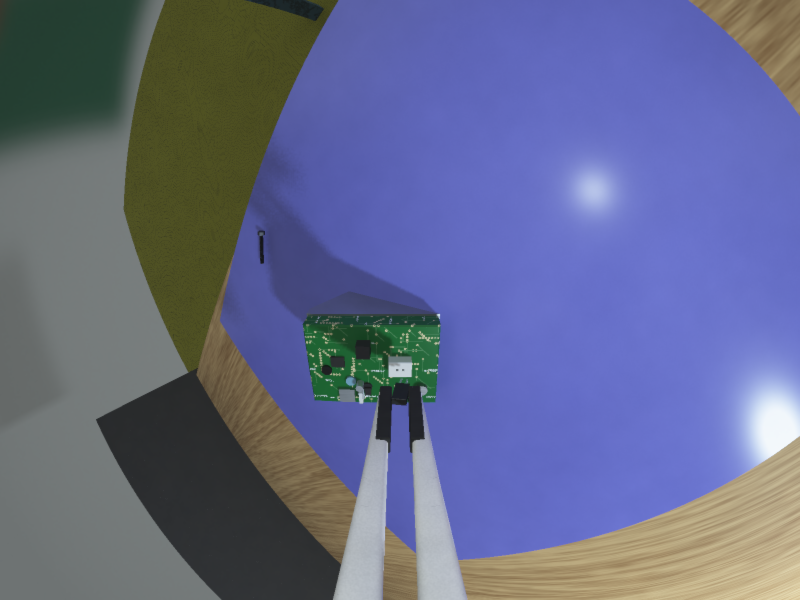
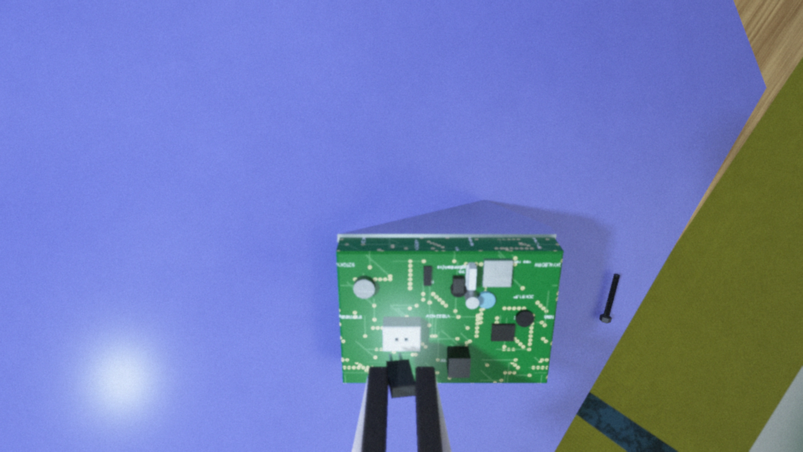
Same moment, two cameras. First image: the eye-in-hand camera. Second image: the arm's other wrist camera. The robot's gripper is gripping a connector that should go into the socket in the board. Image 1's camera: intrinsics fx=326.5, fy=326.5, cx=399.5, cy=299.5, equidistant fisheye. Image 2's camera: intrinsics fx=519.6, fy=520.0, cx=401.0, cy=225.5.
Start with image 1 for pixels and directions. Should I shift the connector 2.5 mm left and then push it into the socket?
Not yet. Swing the connector's back end 9° right, pivoting on its tip. Then make that move, and push it straight in.
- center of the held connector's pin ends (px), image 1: [404, 379]
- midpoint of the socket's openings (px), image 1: [400, 370]
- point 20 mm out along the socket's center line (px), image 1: [400, 390]
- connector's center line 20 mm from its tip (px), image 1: [399, 401]
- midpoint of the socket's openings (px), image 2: [401, 339]
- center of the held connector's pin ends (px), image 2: [394, 354]
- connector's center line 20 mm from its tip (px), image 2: [403, 390]
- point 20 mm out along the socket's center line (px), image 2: [401, 373]
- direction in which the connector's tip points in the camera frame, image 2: [-0.15, -0.35, 0.92]
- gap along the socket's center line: 9.3 mm
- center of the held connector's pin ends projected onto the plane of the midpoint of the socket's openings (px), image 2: [395, 339]
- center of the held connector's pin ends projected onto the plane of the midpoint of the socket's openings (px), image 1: [404, 370]
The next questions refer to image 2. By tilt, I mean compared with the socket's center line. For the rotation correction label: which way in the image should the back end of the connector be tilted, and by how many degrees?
Left, 9°
